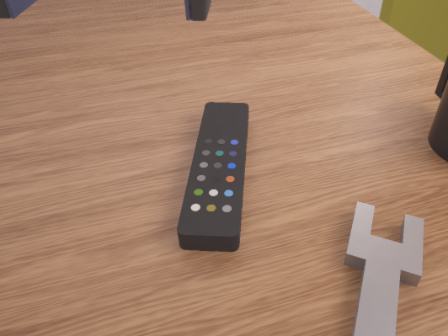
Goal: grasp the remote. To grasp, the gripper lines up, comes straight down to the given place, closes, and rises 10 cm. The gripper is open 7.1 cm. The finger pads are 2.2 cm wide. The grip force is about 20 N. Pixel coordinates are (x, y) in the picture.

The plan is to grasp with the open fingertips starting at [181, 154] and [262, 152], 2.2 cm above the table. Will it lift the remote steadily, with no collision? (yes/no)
no
